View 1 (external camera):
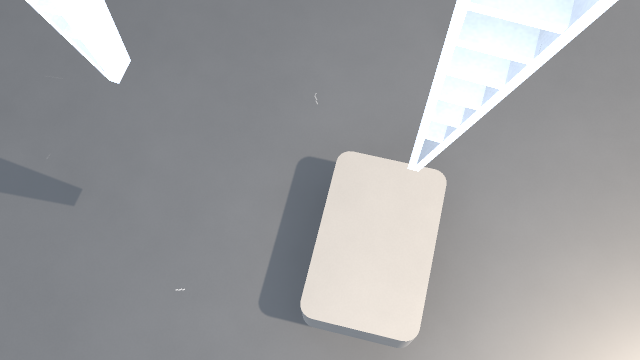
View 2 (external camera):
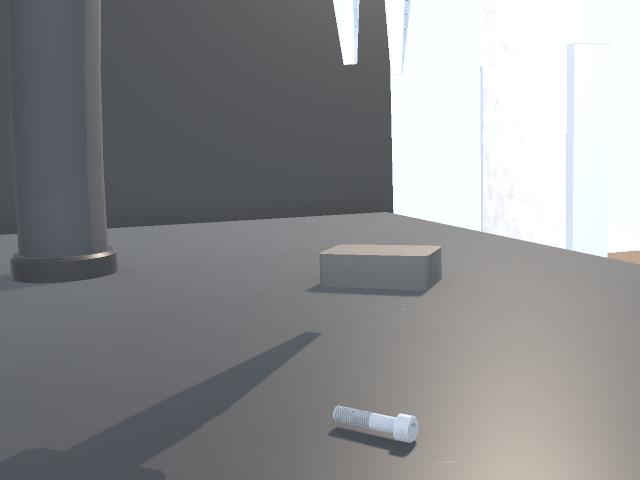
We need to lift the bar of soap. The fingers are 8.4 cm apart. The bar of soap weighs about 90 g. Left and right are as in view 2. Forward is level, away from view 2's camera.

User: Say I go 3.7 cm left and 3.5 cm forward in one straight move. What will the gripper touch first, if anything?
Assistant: Nothing
